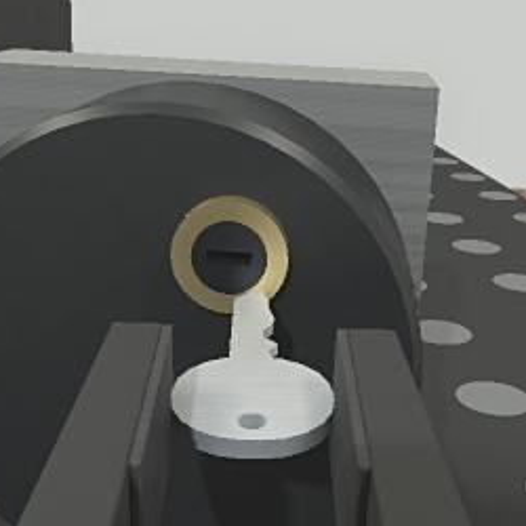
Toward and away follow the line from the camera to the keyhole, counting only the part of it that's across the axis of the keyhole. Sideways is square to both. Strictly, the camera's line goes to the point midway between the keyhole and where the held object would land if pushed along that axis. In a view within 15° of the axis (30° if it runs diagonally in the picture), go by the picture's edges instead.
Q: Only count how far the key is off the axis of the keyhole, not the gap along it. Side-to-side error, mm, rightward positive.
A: 6.9 mm

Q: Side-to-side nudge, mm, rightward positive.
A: -6.9 mm

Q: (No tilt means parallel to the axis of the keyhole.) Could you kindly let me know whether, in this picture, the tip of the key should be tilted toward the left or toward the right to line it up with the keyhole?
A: The tip should be tilted toward the right.

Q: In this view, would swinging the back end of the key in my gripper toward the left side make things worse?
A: No

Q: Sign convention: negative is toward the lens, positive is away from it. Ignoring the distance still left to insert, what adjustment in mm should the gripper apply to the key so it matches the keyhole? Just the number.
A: -4.9

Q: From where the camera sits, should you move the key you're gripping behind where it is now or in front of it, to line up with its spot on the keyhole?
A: In front

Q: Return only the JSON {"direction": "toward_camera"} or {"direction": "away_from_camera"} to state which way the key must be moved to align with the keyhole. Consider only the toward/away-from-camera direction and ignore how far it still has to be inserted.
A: {"direction": "toward_camera"}

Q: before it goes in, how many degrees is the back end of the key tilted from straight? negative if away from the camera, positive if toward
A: -2°
